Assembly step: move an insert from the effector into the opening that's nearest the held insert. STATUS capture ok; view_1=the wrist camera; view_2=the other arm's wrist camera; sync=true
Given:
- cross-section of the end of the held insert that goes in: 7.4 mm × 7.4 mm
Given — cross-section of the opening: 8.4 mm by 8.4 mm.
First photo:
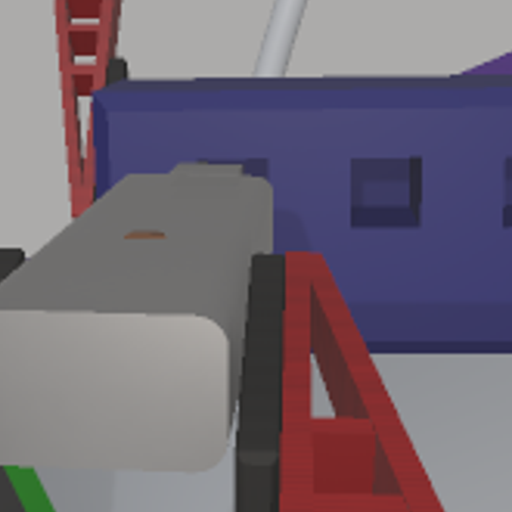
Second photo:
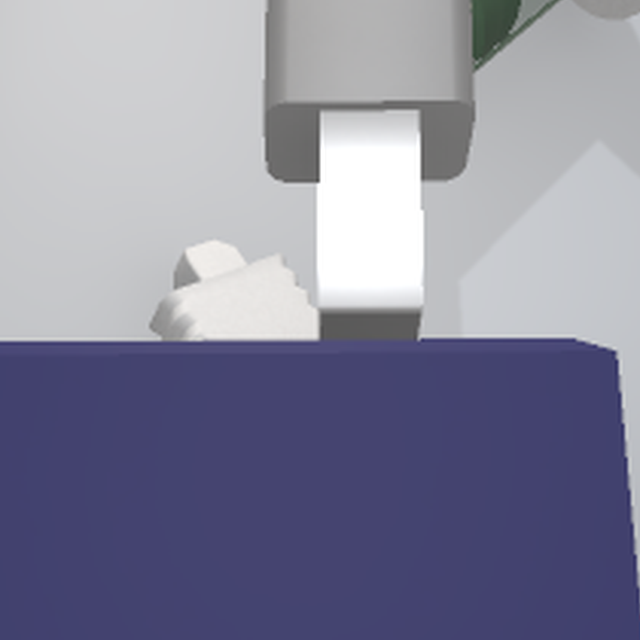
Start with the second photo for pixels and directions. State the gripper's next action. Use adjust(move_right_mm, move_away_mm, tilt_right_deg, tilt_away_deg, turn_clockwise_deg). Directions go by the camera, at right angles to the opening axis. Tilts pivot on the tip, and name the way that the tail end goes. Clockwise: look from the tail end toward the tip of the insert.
adjust(-2.3, 0.5, -1, 0, -2)

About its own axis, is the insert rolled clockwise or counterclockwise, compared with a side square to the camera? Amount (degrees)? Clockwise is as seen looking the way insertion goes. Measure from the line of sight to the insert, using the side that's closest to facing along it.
3 deg counterclockwise
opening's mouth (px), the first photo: (233, 194)
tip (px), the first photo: (210, 195)
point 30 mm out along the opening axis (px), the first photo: (216, 241)
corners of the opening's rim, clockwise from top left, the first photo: (196, 159), (267, 158), (268, 229), (198, 229)
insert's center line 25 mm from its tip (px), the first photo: (186, 235)
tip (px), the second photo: (368, 337)
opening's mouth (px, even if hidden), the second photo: (338, 409)
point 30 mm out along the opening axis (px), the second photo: (331, 65)
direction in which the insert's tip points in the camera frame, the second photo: [-0.02, 0.96, -0.28]
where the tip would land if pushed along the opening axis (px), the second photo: (370, 404)
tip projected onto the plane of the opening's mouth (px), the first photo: (214, 188)
